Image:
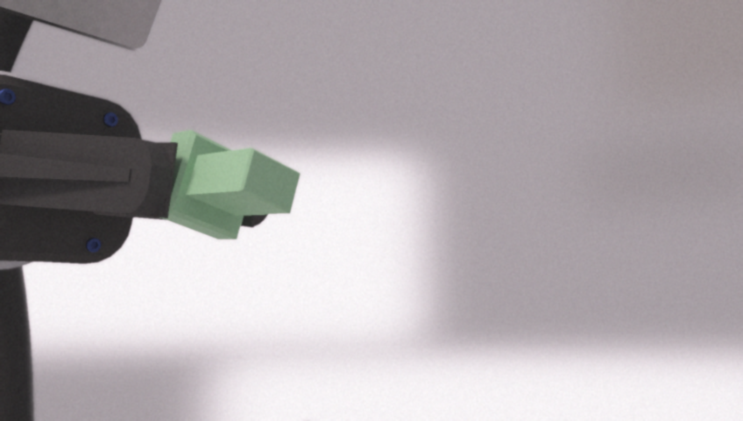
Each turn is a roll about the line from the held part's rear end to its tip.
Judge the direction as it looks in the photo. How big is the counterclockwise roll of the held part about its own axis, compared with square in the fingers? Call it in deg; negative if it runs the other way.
-13
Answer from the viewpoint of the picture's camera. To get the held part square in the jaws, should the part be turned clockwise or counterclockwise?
counterclockwise
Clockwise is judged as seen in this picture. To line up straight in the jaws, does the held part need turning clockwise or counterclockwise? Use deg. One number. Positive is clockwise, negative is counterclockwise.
-13
